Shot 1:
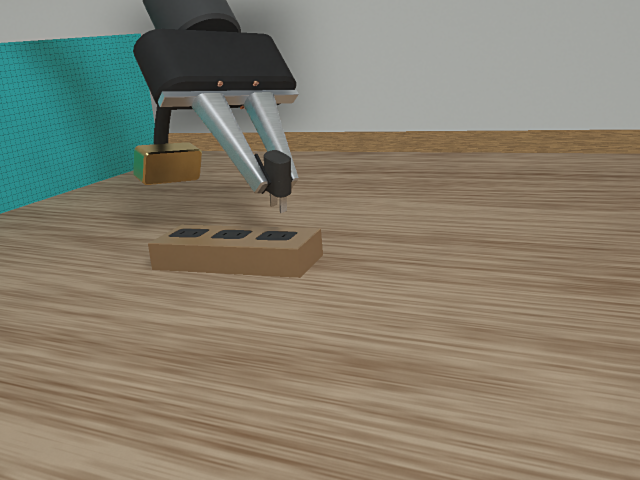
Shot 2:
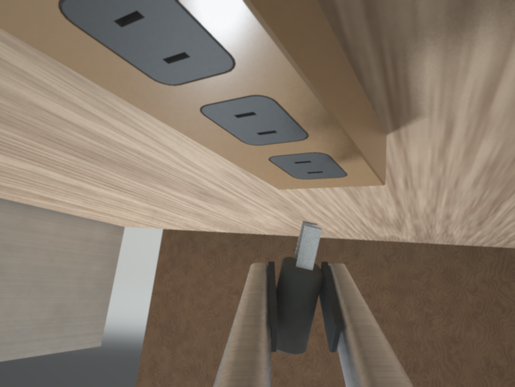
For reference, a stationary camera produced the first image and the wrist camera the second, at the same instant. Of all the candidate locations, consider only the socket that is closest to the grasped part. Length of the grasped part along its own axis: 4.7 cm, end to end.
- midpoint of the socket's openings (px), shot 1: (276,235)
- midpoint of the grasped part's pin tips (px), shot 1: (278,208)
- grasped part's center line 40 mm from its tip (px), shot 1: (277,164)
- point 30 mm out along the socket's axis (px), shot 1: (272,199)
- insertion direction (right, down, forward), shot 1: [0.08, 0.95, 0.30]
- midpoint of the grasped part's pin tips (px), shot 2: (311,224)
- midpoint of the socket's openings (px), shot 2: (309,167)
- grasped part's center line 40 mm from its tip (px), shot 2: (289,322)
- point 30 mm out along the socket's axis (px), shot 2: (303,243)
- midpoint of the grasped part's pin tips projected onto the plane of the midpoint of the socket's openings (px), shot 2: (315,170)
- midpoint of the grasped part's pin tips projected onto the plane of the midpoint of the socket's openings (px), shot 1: (281,235)

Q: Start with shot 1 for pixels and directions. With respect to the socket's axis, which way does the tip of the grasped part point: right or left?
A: left

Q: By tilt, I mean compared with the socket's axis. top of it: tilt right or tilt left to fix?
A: left

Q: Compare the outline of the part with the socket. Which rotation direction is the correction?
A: Counterclockwise

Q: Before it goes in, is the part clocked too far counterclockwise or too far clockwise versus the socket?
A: clockwise

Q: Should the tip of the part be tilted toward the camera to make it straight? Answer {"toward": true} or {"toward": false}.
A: {"toward": true}

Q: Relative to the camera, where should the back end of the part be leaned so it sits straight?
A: Away from the camera
